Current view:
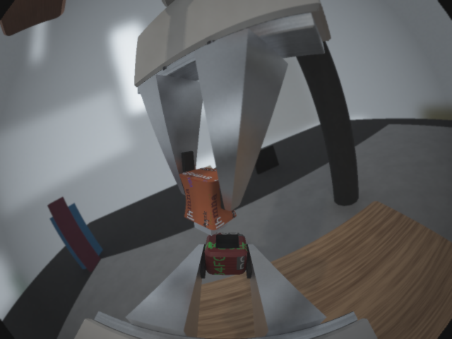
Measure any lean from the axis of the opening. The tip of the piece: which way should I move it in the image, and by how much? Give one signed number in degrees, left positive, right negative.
2°
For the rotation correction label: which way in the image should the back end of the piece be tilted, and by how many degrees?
Right, 2°
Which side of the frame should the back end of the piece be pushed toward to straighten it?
Right
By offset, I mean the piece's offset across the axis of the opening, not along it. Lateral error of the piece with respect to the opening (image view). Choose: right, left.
Left
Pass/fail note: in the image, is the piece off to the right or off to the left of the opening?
Off to the left
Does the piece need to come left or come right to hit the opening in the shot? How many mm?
Right, 9.5 mm
